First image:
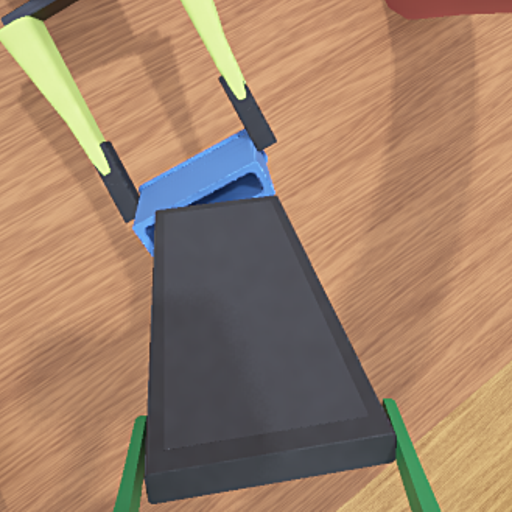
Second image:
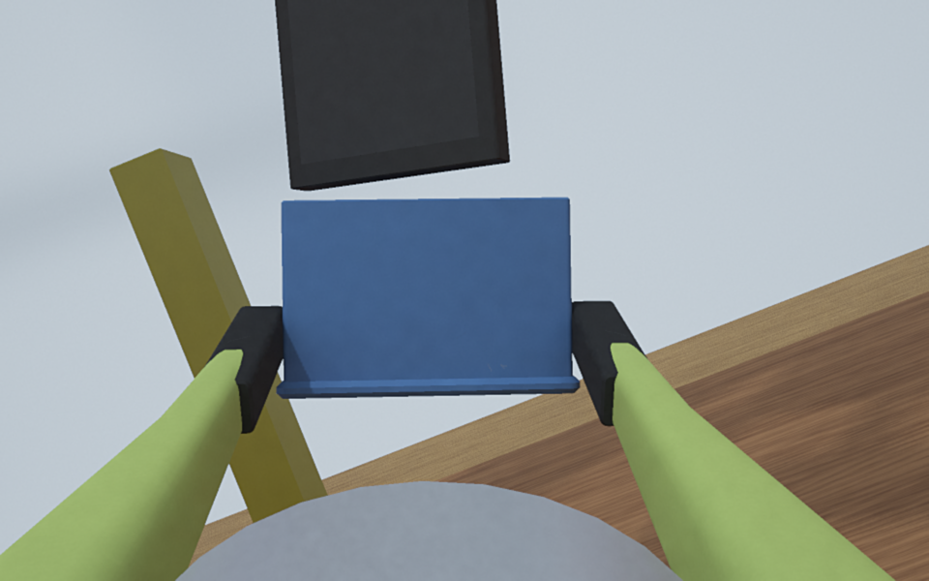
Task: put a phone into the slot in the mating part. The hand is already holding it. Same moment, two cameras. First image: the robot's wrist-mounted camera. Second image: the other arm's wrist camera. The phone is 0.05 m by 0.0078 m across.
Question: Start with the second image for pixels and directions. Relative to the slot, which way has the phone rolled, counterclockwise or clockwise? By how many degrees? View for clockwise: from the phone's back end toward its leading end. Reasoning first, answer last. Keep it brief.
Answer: Across its leading end, its midline runs from (298, 190) to (505, 160)
Matched to the slot, that would run from (280, 185) to (511, 167)
So it's rolled about 24° clockwise
=> clockwise, 24°

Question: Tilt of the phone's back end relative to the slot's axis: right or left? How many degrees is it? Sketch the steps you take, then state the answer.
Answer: Leading end at (396, 176)
30 mm back along its center line: (384, 37)
If it were straight, that would be at (394, 36)
The difference has a component of 9.5 px left
At about 4.66 px/mm, that's 9.5 / 4.66 = 2.0 mm
Its back end leans asin(2.0 / 30) = 4° that way, so its leading end points right
=> left, 4°

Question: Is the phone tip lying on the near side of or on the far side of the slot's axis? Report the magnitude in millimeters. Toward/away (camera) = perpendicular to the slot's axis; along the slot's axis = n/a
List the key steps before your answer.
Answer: The second image: leading end at (396, 176), slot at (426, 202)
The first image: leading end at (217, 210), slot at (203, 210)
Let g be the gap along the axis, d the offset away from the second image's camera, and s the offset to the right in the second image
s ≈ -6.4 mm
In the second image it looks 5.7 mm out along the axis: 0.99 g - 0.1 d = 5.7
In the first image it looks 0.1 mm out along the axis: 0.45 g + 0.77 d + 0.45 s = 0.1
Solving: g = 5.8 mm, d = 0.5 mm
=> far side, 0.5 mm

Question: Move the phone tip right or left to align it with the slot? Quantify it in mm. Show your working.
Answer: Leading end at (396, 176), slot at (426, 202)
Gap along the axis ≈ 5.8 mm
Pushed straight in, it lands at (396, 203)
Its miss has a component of 29.6 px left
Scale that way ≈ 4.66 px/mm
Offset = 29.6 / 4.66 = 6.4 mm
=> right, 6.4 mm

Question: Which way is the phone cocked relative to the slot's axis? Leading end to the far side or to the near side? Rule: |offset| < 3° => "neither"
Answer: neither
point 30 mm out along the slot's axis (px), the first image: (204, 248)
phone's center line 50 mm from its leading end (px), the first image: (232, 277)
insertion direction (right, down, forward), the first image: [-0.06, -0.33, 0.94]
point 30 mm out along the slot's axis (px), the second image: (424, 63)
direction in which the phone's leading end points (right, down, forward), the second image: [0.08, 1.00, 0.00]
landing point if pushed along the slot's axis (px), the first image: (217, 204)

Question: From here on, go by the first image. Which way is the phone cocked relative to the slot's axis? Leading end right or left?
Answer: left

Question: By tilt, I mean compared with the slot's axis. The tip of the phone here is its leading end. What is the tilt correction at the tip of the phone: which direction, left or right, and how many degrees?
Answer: Right, 3°
